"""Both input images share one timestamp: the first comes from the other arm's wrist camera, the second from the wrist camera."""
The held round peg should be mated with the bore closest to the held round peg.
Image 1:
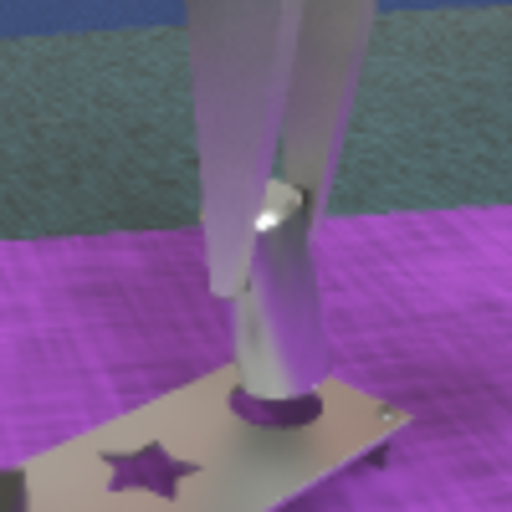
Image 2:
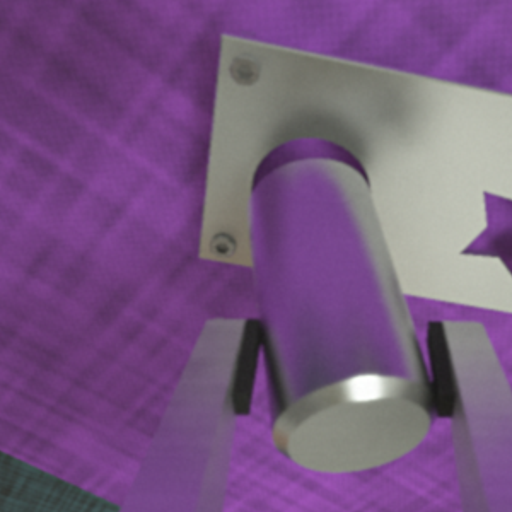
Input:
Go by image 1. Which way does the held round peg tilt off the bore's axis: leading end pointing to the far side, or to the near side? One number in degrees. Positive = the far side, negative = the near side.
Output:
5

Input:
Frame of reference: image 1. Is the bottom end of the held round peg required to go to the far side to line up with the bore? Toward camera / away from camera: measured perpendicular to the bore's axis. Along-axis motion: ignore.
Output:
yes

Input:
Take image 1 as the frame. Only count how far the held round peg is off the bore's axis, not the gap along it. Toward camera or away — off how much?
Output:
1.2 mm toward the camera.

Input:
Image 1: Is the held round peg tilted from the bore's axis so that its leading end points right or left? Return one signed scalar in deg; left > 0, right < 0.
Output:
-15

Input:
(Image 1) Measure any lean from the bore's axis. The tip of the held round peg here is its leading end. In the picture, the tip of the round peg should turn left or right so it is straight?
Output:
left
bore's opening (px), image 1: (275, 402)
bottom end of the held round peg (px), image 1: (287, 376)
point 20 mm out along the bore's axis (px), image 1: (282, 337)
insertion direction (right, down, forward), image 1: [-0.04, 0.92, 0.38]
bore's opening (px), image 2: (310, 193)
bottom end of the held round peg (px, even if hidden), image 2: (308, 203)
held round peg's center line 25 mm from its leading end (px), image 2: (328, 294)
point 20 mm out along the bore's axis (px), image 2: (306, 243)
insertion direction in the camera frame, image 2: [0.02, -0.57, 0.82]
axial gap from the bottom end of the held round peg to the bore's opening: 9.1 mm
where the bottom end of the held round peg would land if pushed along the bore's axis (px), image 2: (310, 182)
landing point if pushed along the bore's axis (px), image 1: (284, 405)
